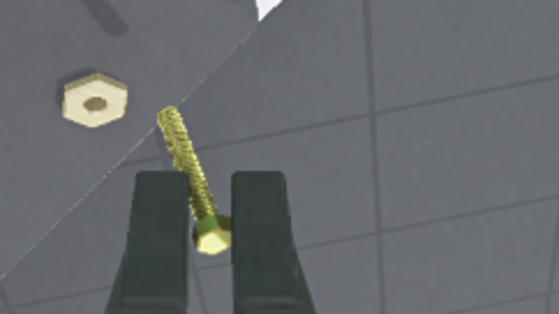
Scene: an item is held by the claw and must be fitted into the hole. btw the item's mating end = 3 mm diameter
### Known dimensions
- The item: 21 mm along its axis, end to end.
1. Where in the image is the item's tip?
[166, 113]

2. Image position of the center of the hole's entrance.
[95, 106]

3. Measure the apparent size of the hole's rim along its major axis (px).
24 px

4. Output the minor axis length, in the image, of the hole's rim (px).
15 px

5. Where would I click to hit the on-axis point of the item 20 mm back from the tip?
[212, 231]

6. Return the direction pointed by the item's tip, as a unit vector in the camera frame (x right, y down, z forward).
[-0.31, -0.67, 0.67]

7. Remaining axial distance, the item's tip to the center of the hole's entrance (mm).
6.3 mm

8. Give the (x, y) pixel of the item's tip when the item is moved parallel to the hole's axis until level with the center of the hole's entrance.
[161, 79]

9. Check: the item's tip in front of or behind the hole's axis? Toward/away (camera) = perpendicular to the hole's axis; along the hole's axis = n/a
In front

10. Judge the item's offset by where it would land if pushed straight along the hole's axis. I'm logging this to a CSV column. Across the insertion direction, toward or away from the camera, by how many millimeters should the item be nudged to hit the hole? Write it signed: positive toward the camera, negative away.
-3.7

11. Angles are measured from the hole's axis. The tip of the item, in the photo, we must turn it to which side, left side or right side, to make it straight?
right

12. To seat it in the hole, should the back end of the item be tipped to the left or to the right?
left

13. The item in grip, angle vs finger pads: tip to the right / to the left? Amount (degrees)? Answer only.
Left, 18 degrees

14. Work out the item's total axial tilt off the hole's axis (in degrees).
9 degrees
